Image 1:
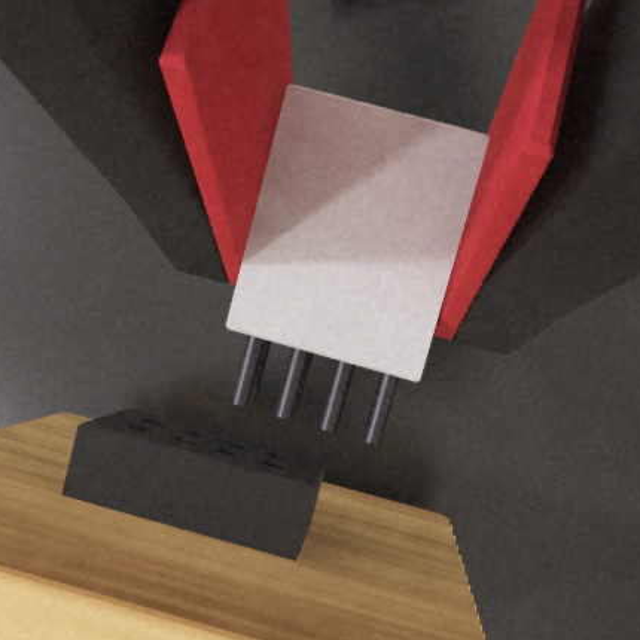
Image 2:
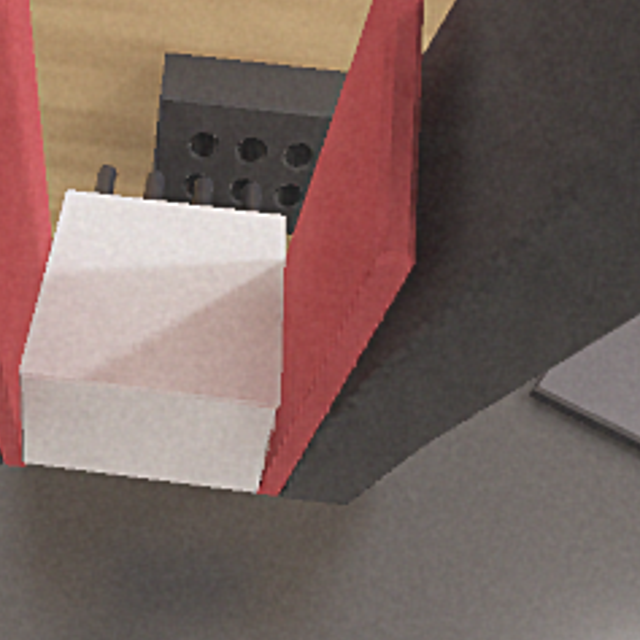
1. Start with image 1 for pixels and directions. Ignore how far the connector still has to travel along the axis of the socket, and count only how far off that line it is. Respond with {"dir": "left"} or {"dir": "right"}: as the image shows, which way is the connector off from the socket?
{"dir": "right"}
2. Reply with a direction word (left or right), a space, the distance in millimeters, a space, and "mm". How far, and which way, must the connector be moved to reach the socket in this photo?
left 10 mm
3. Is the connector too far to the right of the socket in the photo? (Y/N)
Y
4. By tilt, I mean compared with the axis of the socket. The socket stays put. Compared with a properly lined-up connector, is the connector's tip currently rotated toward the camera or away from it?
The tip is rotated 4° away from the camera.
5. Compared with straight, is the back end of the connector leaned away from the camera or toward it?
Toward the camera
